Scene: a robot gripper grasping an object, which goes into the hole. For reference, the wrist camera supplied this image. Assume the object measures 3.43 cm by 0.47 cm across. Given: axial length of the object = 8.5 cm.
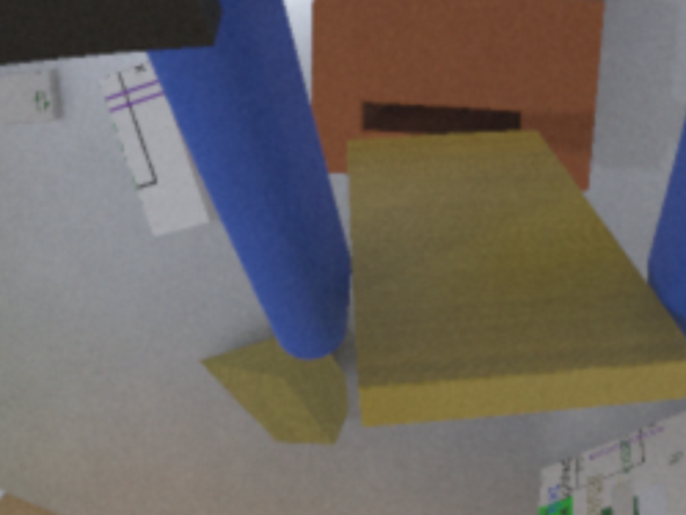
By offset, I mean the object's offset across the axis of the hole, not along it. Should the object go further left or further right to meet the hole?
left
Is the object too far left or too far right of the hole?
right
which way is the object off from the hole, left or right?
right
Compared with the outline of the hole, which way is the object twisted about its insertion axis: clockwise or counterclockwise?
It's twisted counterclockwise.
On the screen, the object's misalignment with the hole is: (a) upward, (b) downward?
(a) upward
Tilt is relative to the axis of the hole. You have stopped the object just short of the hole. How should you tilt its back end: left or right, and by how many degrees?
Left, 14°
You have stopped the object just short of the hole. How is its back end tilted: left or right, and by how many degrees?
Right, 14°
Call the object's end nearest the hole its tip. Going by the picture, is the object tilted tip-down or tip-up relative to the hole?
tip-up
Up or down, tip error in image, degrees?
Up 2°
